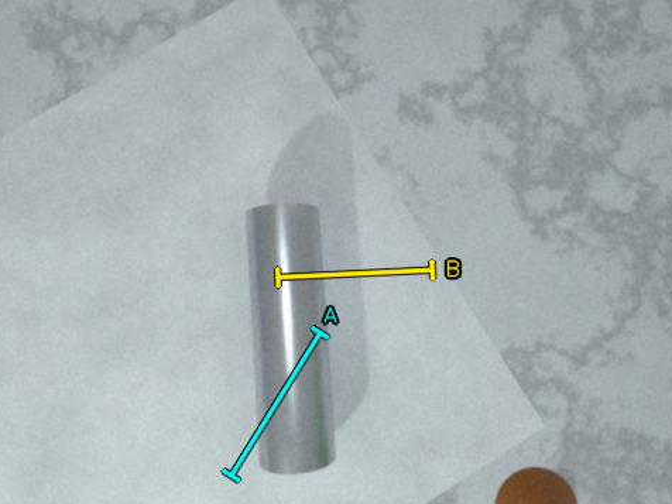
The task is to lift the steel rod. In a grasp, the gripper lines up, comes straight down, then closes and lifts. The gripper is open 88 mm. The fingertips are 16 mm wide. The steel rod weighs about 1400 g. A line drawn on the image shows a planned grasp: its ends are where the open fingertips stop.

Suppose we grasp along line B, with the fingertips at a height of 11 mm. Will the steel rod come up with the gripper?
No
